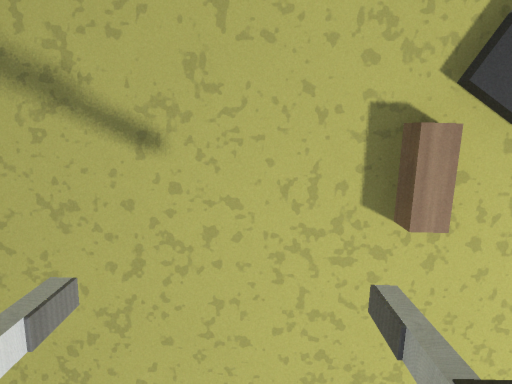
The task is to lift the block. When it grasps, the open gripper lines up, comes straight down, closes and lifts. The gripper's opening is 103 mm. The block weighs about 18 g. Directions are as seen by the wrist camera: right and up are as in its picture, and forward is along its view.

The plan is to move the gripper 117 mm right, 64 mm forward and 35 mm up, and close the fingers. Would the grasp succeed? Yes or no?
No
